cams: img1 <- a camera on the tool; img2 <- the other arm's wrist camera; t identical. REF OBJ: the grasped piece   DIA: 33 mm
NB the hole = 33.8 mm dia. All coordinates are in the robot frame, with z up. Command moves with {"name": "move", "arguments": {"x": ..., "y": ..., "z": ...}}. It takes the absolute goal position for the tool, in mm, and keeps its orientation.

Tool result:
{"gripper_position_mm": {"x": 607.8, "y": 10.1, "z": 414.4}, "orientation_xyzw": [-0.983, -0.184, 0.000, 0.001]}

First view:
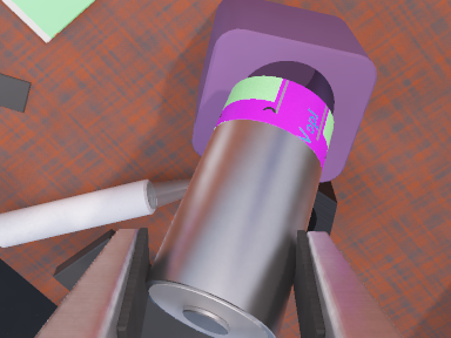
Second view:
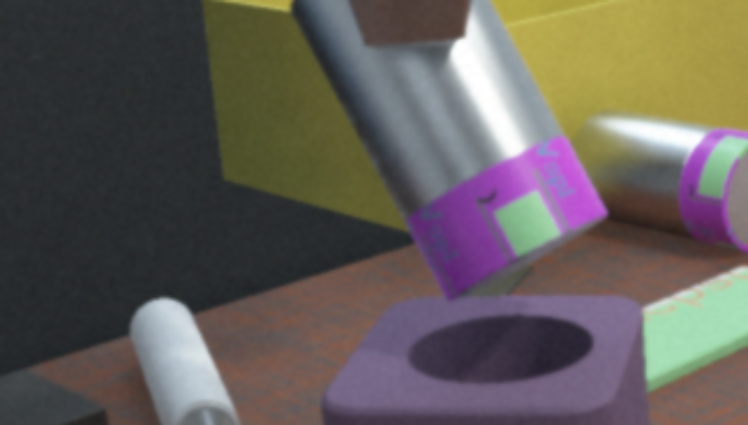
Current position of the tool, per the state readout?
{"x": 607.8, "y": 10.1, "z": 414.4}
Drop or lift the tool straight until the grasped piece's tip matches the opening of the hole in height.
{"name": "move", "arguments": {"x": 607.8, "y": 10.1, "z": 399.0}}
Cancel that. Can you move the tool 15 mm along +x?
{"name": "move", "arguments": {"x": 622.8, "y": 10.1, "z": 414.4}}
